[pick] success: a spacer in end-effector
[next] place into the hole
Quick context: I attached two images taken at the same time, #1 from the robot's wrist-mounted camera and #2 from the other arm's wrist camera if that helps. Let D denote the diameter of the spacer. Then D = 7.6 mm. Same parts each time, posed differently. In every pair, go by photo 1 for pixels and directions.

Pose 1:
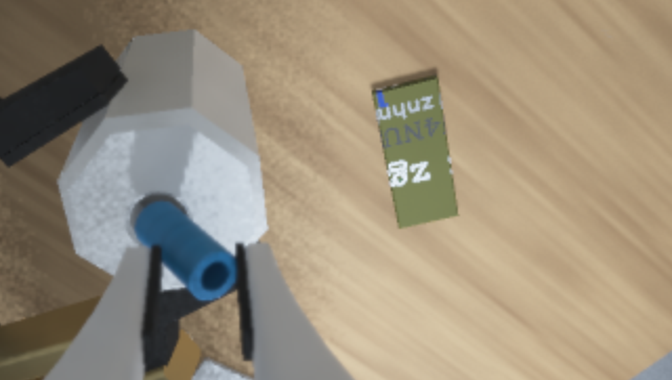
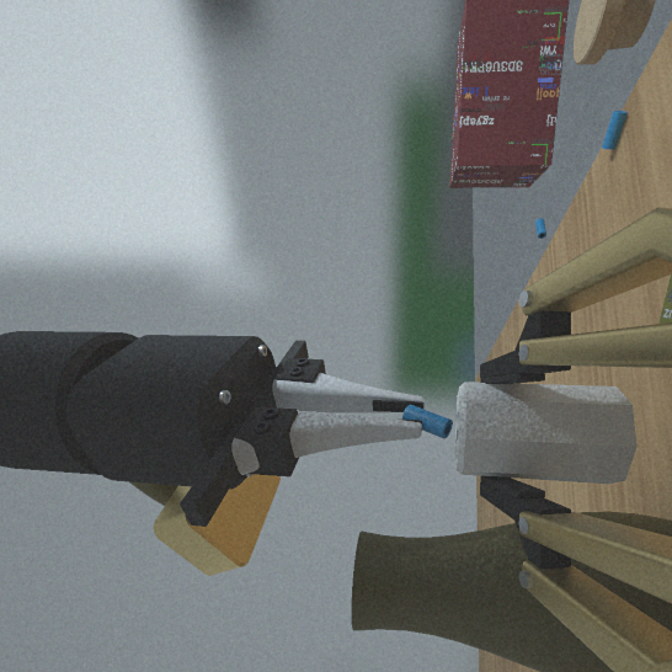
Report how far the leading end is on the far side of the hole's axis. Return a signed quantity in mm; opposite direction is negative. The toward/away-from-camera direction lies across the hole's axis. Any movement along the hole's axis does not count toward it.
-1.6

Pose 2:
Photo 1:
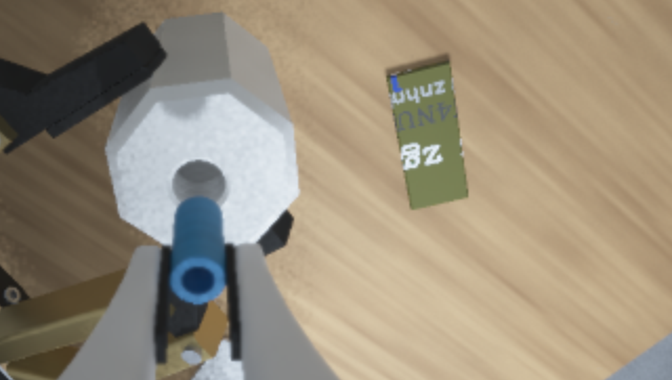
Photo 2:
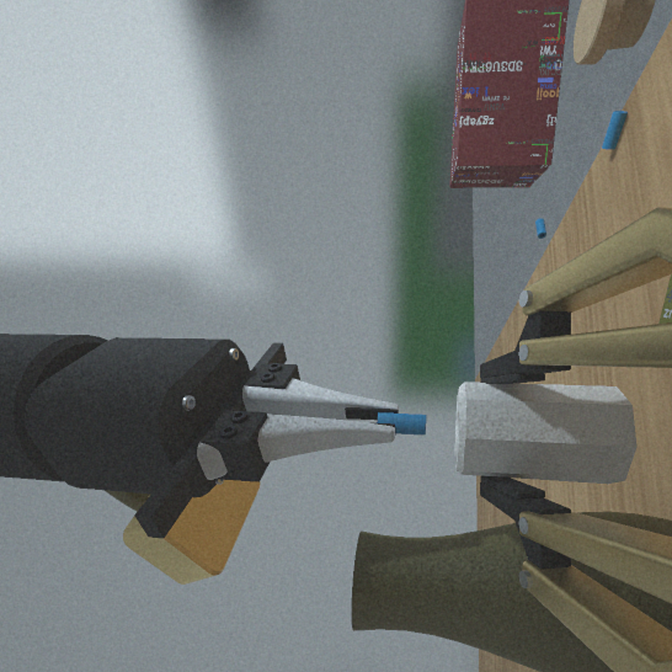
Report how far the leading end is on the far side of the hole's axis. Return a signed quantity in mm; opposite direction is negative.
0.0

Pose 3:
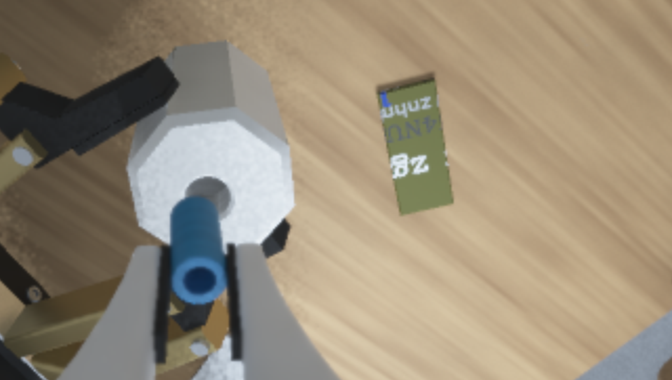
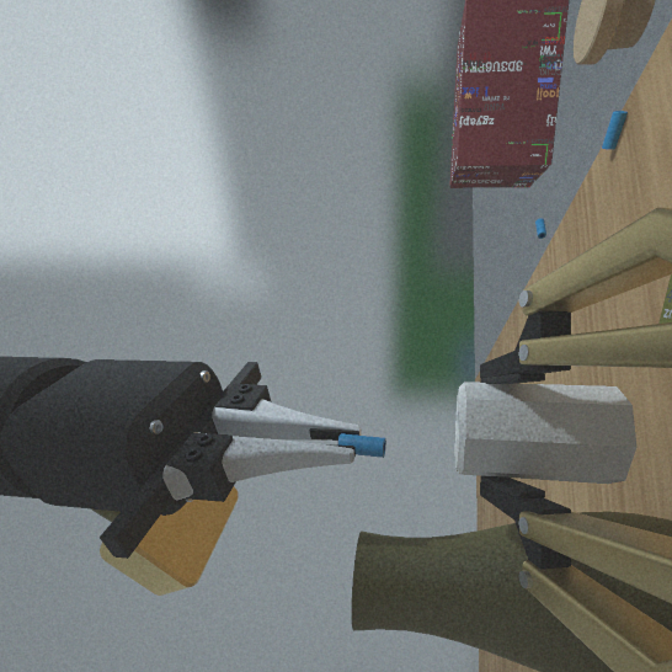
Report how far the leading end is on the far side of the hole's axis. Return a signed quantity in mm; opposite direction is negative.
-10.4

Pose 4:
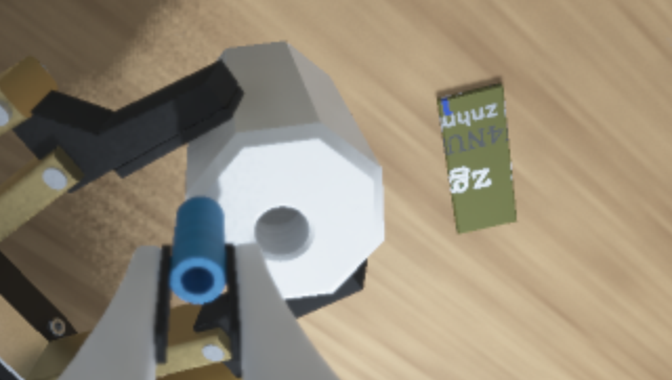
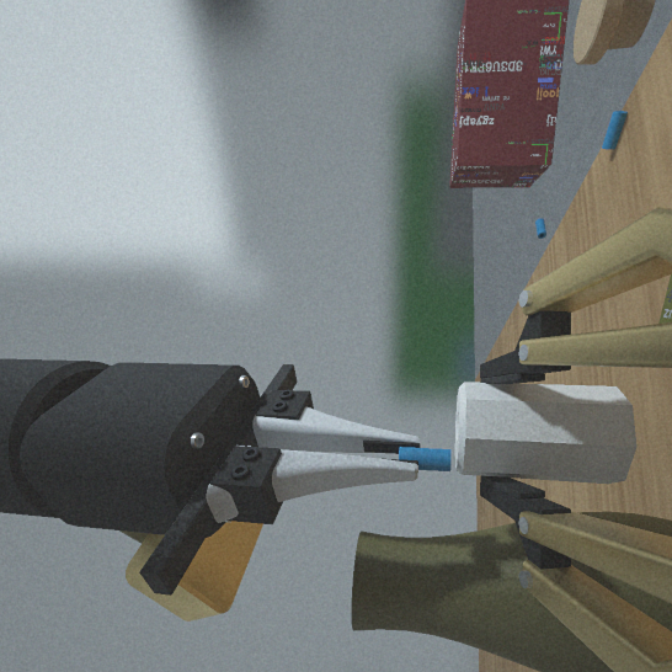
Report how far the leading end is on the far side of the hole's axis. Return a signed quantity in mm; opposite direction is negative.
-5.7

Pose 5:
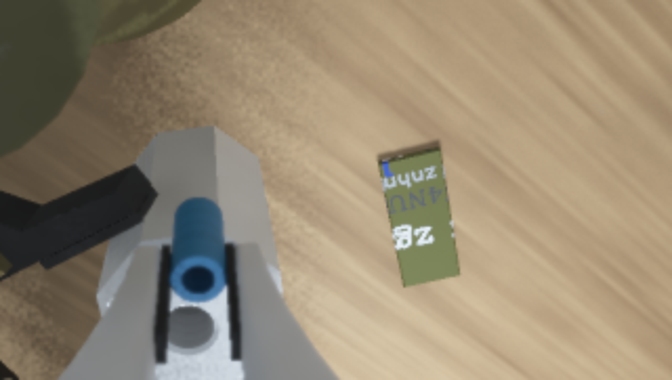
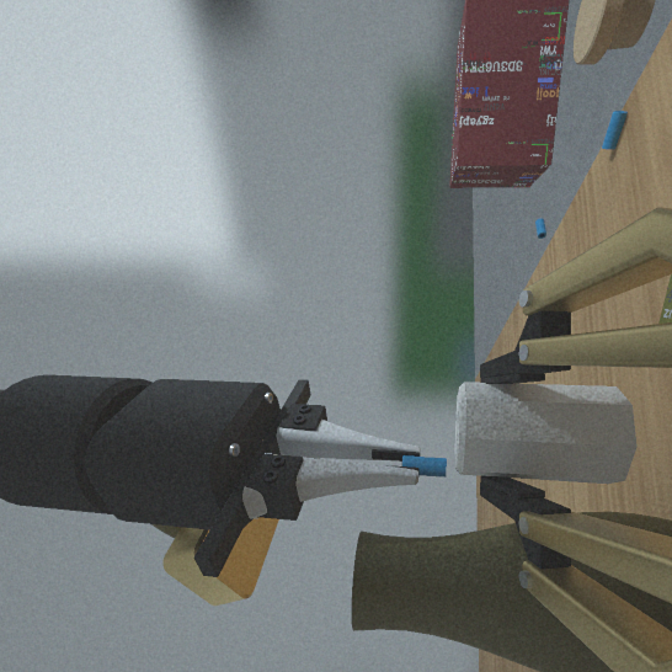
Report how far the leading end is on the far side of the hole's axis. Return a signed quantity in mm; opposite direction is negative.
-23.6

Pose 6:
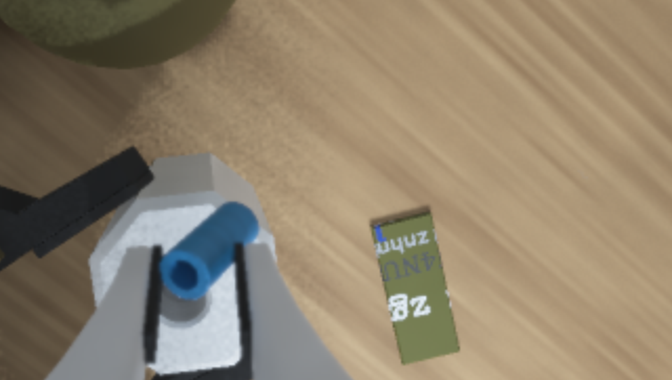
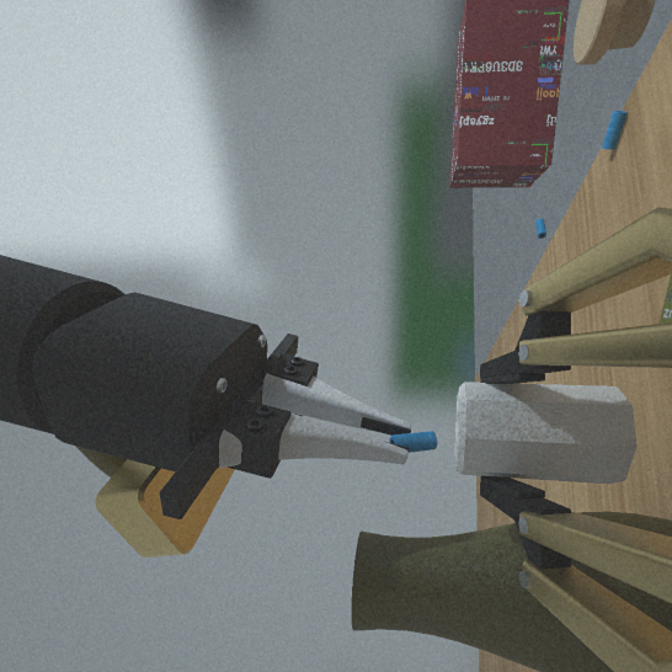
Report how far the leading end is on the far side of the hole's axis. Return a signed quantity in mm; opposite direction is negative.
-14.8
